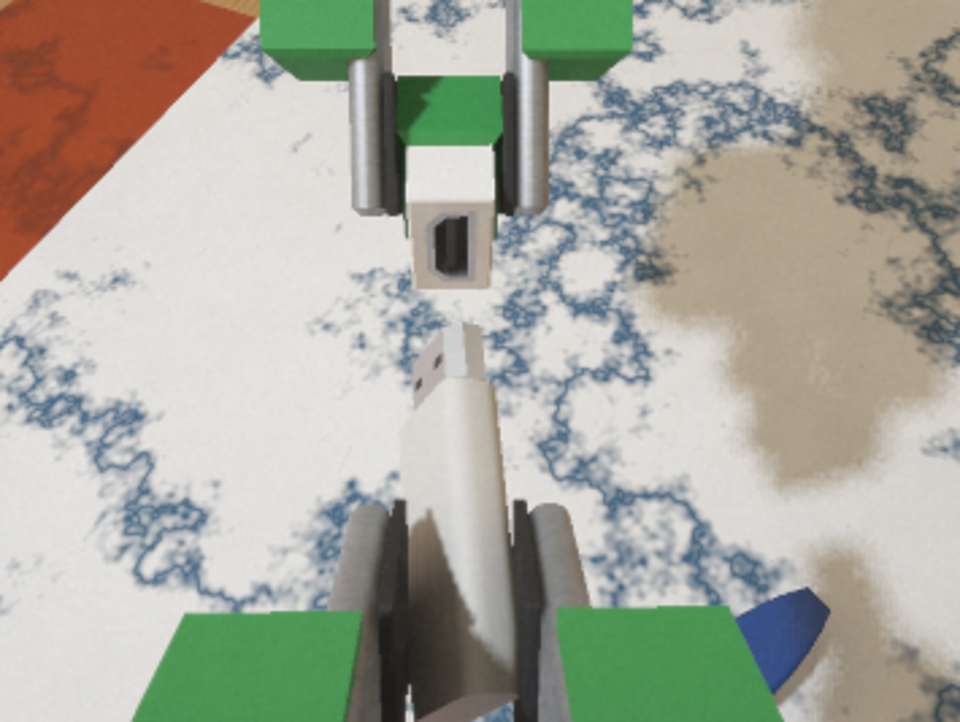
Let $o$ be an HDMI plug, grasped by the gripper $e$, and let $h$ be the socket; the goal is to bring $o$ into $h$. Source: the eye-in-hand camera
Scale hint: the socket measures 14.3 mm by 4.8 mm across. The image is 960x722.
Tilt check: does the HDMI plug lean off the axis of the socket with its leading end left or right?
left

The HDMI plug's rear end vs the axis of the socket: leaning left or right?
right

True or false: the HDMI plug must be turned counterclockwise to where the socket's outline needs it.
True

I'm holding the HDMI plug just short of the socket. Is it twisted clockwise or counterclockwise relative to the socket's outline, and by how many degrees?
Clockwise, 26 degrees.

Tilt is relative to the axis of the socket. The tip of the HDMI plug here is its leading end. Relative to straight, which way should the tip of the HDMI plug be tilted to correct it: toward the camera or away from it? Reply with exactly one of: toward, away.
toward

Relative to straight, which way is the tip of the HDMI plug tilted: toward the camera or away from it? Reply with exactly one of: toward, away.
away
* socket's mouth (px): [451, 248]
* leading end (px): [442, 348]
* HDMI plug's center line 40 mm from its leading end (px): [462, 664]
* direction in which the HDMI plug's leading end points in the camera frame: [-0.09, -0.81, 0.58]
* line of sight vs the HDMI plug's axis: 57°
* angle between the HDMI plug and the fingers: 38°
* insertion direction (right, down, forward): [-0.04, -0.83, 0.56]
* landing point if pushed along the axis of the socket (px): [441, 245]
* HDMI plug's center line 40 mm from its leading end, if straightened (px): [443, 668]
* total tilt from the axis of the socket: 3°
